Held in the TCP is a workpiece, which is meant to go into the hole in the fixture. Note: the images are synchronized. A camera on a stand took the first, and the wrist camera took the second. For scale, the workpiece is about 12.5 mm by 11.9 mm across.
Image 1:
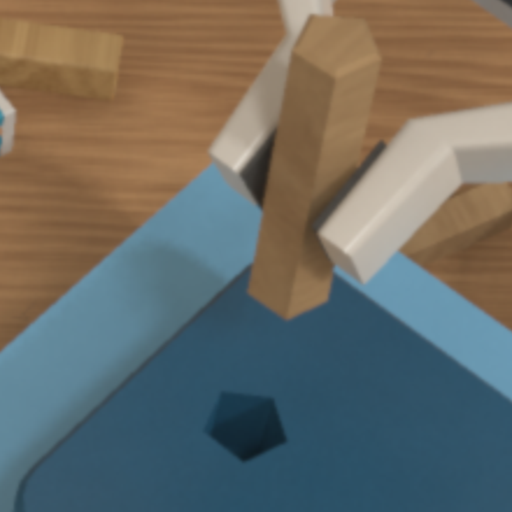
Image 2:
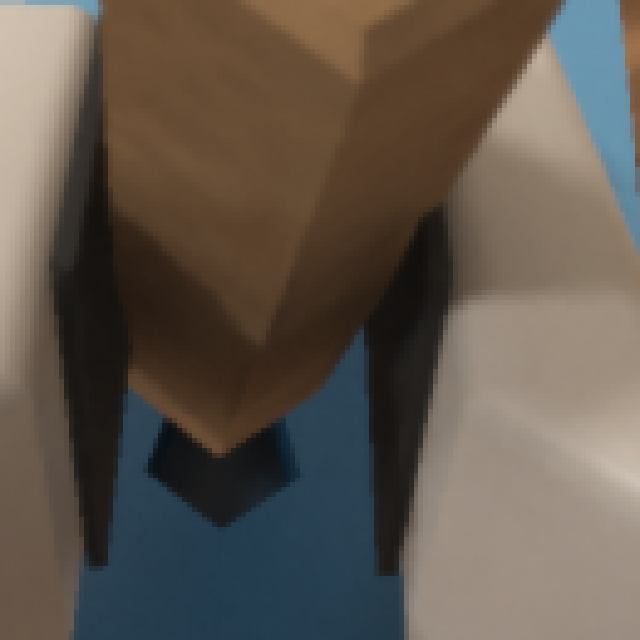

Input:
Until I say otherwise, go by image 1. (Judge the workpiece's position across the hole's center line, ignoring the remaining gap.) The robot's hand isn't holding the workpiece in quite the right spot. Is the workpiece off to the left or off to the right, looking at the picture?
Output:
It's off to the right.
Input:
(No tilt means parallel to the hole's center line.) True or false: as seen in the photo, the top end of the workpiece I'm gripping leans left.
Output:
True
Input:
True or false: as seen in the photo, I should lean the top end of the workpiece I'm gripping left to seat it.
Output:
False
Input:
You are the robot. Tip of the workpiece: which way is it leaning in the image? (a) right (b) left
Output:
a
